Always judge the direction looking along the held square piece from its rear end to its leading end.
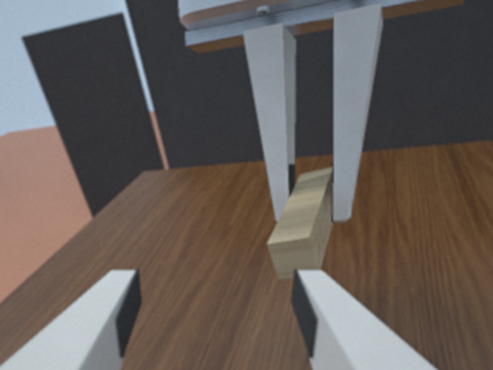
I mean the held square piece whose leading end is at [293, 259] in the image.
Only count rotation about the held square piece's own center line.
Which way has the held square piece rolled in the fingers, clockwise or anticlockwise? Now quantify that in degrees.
10° clockwise

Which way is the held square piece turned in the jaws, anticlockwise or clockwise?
clockwise

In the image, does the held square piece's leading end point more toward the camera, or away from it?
toward
